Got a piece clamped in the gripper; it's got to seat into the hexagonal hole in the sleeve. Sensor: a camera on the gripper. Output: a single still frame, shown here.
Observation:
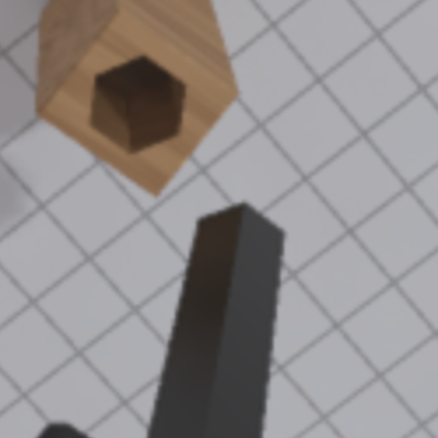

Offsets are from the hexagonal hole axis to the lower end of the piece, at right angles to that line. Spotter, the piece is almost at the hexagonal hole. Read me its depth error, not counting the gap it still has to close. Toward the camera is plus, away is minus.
-14.9 mm

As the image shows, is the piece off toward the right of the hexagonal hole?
Yes

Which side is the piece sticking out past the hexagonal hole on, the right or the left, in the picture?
right

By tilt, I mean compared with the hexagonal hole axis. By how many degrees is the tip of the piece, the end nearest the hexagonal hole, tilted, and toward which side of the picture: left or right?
9.1° to the right

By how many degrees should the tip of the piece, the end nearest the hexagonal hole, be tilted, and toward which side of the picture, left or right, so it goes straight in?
9.1° to the left

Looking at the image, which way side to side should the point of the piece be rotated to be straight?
Left
